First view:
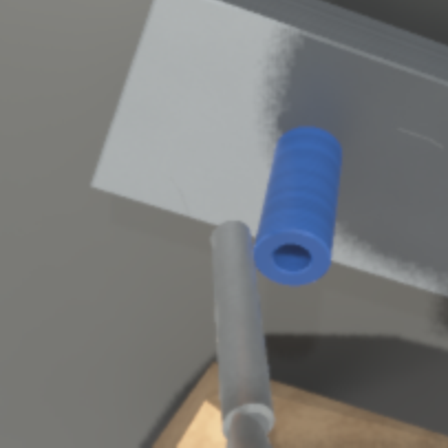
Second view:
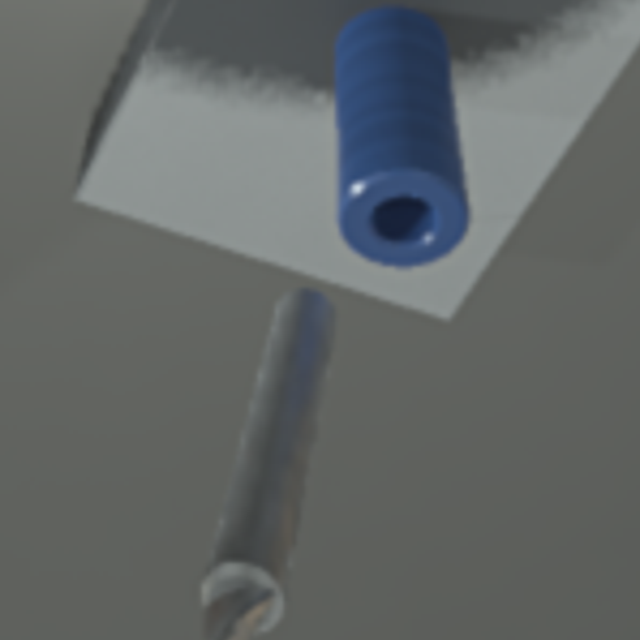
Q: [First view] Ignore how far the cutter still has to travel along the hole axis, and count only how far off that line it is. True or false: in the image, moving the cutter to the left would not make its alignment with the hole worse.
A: False
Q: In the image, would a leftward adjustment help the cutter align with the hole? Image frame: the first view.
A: No
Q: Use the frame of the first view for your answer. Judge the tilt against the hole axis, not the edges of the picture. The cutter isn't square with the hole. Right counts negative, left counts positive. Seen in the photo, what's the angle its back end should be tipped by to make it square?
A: 13°
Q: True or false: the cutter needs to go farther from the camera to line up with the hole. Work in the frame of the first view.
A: True
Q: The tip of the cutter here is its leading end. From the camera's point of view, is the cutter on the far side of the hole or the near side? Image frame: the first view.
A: The near side
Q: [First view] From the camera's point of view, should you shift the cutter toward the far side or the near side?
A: The far side
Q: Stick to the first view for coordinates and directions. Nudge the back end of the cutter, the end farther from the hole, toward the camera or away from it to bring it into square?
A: Away from it
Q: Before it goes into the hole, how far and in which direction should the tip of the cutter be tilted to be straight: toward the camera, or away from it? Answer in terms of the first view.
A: 11° toward the camera
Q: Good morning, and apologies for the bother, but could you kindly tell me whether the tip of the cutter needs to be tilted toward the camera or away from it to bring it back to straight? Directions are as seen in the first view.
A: Toward
